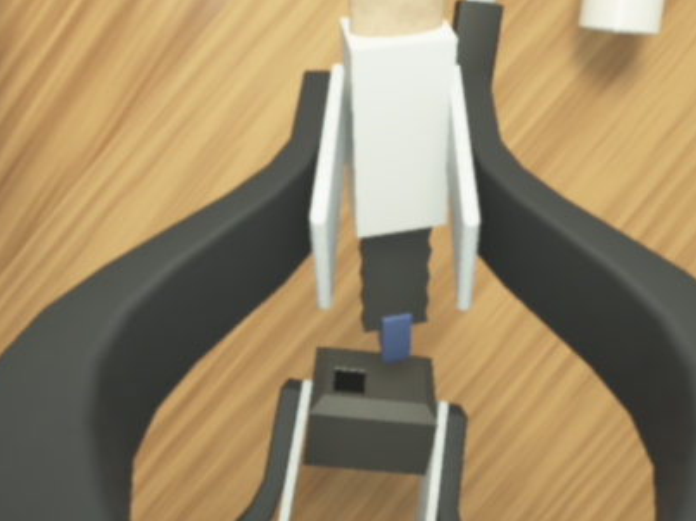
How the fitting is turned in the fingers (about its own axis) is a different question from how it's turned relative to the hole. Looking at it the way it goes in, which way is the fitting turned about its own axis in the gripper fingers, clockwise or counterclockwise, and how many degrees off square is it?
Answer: 13° counterclockwise
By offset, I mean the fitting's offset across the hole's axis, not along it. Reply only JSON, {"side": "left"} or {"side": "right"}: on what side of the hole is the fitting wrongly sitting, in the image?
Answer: {"side": "right"}
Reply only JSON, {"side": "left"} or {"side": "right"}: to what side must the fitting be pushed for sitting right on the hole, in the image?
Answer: {"side": "left"}
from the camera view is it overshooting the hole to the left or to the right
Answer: to the right
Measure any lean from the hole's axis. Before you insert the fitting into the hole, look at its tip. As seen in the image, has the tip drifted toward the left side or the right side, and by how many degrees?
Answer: The right side, 7 degrees
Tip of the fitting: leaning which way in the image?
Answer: Right
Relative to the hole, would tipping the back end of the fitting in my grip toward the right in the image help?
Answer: Yes
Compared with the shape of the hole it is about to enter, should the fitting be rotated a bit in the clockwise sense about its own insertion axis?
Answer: Yes
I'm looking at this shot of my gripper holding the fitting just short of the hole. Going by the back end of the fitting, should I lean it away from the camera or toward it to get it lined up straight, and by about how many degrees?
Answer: Away from the camera, 10°
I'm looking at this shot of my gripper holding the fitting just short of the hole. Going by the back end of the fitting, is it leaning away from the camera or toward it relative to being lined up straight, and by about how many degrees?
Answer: Toward the camera, 10°
